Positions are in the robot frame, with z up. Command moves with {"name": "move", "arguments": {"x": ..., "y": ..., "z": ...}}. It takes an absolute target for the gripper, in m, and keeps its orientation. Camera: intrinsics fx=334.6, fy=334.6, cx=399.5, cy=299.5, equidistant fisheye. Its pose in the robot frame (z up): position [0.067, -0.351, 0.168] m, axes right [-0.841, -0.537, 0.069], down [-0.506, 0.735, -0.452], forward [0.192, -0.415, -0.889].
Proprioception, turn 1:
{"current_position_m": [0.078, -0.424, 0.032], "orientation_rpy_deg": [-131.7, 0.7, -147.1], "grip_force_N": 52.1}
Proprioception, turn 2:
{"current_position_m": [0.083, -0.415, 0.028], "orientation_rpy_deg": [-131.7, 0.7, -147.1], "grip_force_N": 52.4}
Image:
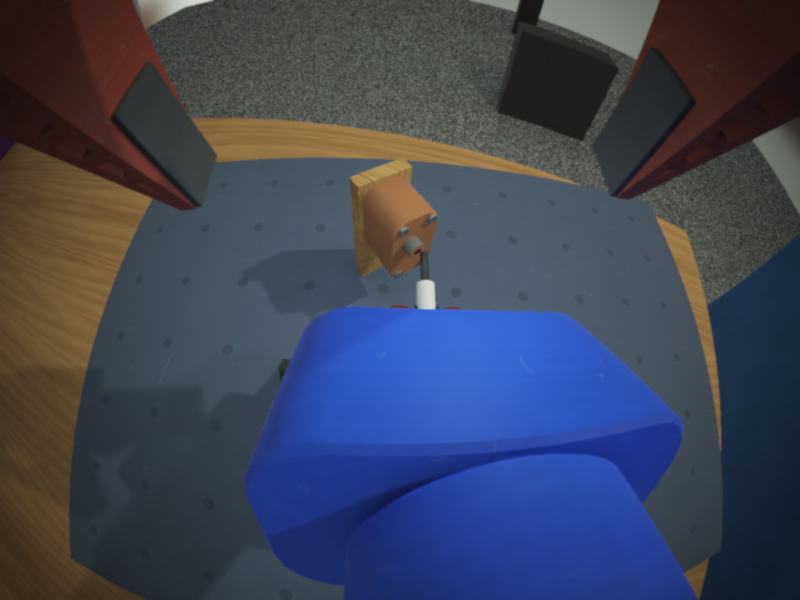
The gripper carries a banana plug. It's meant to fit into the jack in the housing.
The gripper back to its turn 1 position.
{"name": "move", "arguments": {"x": 0.078, "y": -0.424, "z": 0.032}}
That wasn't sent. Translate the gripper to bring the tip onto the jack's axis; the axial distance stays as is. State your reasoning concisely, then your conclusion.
Now at [0.083, -0.415, 0.028]
Move by [0.000, 0.001, -0.003]
x: 0.083 + 0.000 = 0.083
y: -0.415 + 0.001 = -0.414
z: 0.028 - 0.003 = 0.025
Answer: {"name": "move", "arguments": {"x": 0.083, "y": -0.414, "z": 0.025}}
